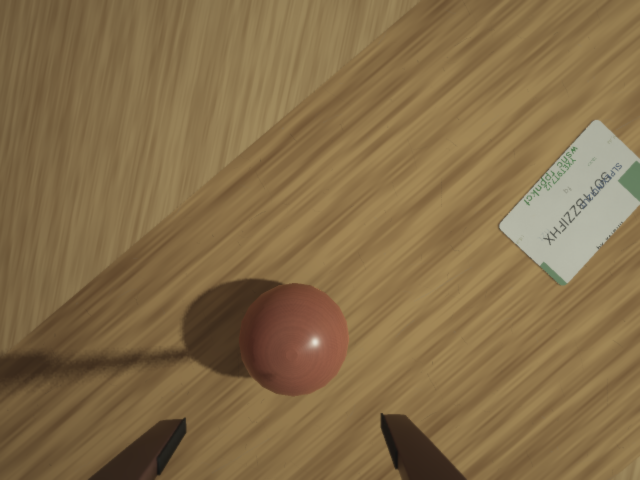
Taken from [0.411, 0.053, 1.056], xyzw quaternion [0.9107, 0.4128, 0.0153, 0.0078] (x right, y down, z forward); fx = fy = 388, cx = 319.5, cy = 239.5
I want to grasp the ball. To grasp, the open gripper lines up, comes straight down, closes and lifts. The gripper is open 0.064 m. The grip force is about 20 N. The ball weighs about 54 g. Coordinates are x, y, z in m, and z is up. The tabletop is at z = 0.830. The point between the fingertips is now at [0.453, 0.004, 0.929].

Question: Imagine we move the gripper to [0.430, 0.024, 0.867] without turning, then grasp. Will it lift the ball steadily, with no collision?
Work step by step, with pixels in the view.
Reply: Open fingertips: [226, 298] and [357, 296]
Their height above the table: 0.037 m
Way in: clear.
The fingers overlap it by 0.011 m from their tips.
They meet a corner or a slope.
That's too steep for friction to hold.
Answer: No
